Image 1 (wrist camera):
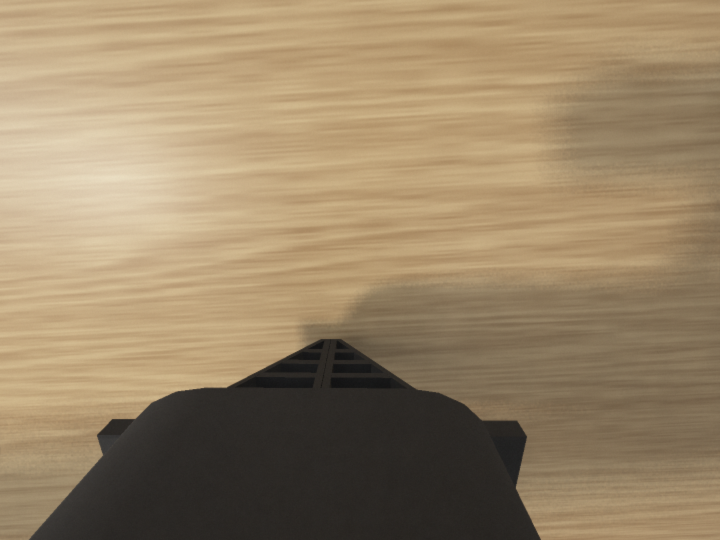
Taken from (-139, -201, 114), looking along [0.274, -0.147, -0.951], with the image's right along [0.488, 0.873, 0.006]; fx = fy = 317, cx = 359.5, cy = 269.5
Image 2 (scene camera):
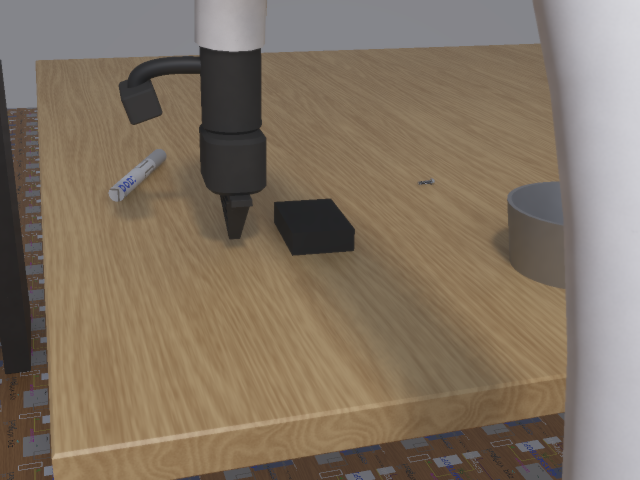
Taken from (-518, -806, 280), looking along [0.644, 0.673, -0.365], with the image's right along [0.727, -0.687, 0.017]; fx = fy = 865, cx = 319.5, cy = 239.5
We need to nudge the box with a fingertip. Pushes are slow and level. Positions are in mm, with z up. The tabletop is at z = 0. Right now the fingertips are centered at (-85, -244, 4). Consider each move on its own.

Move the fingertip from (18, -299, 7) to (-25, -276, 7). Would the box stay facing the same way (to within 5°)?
Yes

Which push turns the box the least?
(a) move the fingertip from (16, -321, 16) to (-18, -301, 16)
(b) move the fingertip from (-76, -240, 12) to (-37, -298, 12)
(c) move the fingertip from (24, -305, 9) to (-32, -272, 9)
(c)

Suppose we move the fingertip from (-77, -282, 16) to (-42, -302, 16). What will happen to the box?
It slides, and turns counterclockwise by about 25° (seen from above).

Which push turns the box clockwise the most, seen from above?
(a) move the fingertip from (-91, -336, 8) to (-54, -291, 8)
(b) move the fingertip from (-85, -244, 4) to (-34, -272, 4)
(a)
